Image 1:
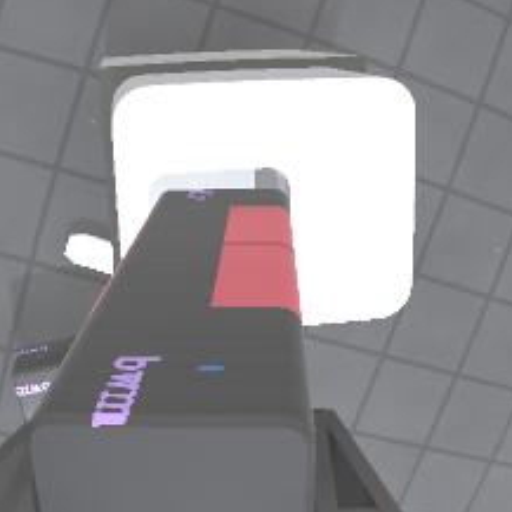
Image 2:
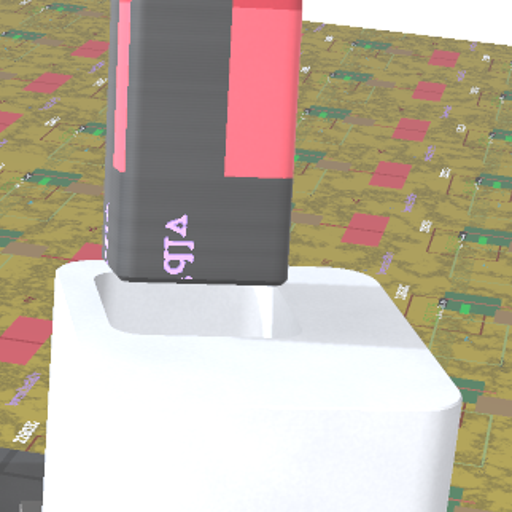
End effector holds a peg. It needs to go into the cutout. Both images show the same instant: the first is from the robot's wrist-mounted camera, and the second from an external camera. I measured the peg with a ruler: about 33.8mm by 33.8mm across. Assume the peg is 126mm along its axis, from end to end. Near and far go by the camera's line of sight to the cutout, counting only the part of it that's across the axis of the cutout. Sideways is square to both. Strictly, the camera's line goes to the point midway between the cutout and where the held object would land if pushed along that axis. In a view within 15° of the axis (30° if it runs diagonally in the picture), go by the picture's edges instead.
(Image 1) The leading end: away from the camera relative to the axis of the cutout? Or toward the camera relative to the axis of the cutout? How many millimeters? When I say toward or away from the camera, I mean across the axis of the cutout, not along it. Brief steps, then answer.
Image 1: leading end at (224, 251), cutout at (221, 240)
Image 2: leading end at (192, 273), cutout at (195, 303)
Let g be the gap along the axis, d the offset away from image 1's camera, and s the offset to the right in image 1
s ≈ -0.5 mm
In image 1 it looks 2.9 mm out along the axis: 0.28 g + 0.96 d = 2.9
In image 2 it looks 6.0 mm out along the axis: 0.95 g - 0.18 d - 0.26 s = 6.0
Solving: g = 6.4 mm, d = 1.2 mm
Final answer: 1.2 mm away
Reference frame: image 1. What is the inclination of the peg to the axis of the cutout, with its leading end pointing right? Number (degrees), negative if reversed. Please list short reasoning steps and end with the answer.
Leading end at (224, 251)
50 mm back along its center line: (211, 318)
If it were straight, that would be at (257, 315)
The difference has a component of 41.9 px left
At about 4.88 px/mm, that's 41.9 / 4.88 = 8.6 mm
Its tail end leans asin(8.6 / 50) = 10° that way, so its leading end points right
Final answer: 10
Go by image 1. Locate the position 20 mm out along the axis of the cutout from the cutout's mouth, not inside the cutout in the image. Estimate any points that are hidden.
(231, 260)
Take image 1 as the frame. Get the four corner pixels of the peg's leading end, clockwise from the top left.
(162, 192), (284, 192), (284, 307), (167, 307)
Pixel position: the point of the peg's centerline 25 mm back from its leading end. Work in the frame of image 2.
(197, 147)
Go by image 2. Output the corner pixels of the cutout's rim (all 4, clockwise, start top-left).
(90, 271), (270, 276), (307, 338), (112, 334)
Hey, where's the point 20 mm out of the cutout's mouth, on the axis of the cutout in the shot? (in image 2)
(203, 207)
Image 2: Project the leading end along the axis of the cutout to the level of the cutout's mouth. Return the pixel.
(189, 303)
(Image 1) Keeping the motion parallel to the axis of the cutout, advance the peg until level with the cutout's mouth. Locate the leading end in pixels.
(221, 245)
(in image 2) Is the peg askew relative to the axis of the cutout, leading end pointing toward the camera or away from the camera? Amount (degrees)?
10° toward
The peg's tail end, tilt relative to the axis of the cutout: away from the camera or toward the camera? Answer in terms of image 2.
Away
